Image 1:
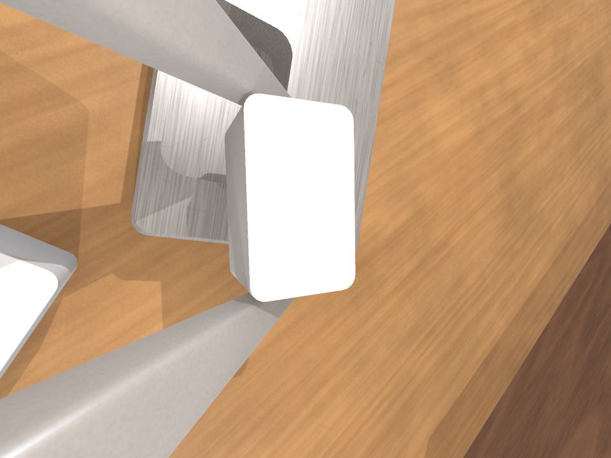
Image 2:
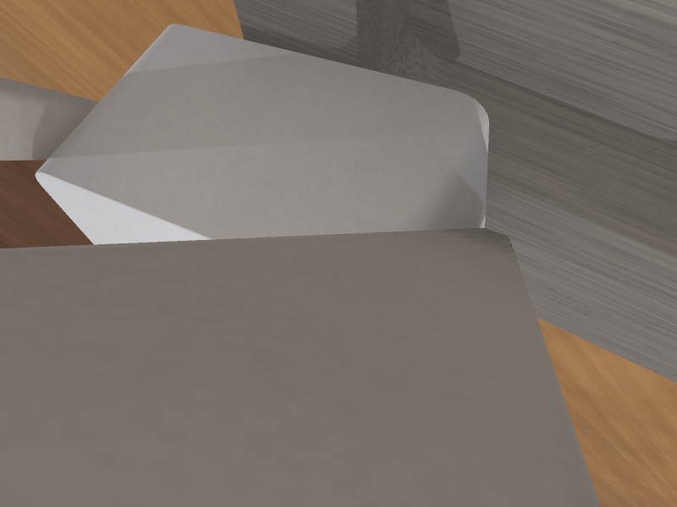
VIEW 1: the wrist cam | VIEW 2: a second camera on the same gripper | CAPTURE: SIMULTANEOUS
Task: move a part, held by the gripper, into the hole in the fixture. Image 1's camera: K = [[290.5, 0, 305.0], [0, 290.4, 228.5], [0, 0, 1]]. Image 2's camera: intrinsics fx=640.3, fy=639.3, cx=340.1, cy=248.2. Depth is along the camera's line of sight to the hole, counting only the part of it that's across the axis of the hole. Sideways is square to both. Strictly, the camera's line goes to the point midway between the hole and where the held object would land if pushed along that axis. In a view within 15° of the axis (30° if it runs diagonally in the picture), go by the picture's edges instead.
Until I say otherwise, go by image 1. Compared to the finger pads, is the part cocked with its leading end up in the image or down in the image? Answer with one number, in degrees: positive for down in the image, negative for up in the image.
2
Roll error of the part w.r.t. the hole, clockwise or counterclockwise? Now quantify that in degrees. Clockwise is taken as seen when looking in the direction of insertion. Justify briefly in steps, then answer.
Across its leading end, its midline runs from (269, 129) to (273, 274)
Matched to the hole, that would run from (282, 132) to (260, 274)
So it's rolled about 11° counterclockwise
Answer: 11° counterclockwise
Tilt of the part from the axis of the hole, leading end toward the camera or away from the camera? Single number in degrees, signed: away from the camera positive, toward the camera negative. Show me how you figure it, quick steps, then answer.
Leading end at (271, 203)
30 mm back along its center line: (303, 199)
If it were straight, that would be at (313, 202)
The difference has a component of 8.2 px toward the camera
At about 3.14 px/mm, that's 8.2 / 3.14 = 2.6 mm
Its back end leans asin(2.6 / 30) = 5° that way, so its leading end points away from the camera
Answer: 5
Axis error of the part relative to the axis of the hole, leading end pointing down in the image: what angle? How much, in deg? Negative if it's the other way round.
4
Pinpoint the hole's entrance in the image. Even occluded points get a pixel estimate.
(233, 97)
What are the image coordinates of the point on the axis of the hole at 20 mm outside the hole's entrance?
(252, 76)
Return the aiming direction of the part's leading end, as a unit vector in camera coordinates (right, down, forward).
[-0.40, -0.05, 0.91]
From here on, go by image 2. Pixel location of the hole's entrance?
(578, 128)
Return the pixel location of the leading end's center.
(326, 133)
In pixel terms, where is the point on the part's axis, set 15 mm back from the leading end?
(279, 203)
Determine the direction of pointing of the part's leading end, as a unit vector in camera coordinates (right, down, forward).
[0.47, -0.78, 0.41]
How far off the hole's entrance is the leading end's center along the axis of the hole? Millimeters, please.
4.6 mm
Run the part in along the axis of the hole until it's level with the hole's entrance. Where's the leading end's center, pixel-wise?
(339, 111)
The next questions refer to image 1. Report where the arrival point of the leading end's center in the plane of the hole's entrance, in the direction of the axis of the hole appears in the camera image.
(266, 203)
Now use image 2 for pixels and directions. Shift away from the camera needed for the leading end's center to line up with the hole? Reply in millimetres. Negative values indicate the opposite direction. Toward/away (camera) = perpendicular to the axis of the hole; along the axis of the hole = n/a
-24.9
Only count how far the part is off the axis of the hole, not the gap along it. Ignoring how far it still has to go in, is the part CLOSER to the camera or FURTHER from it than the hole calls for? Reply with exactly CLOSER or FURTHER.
FURTHER
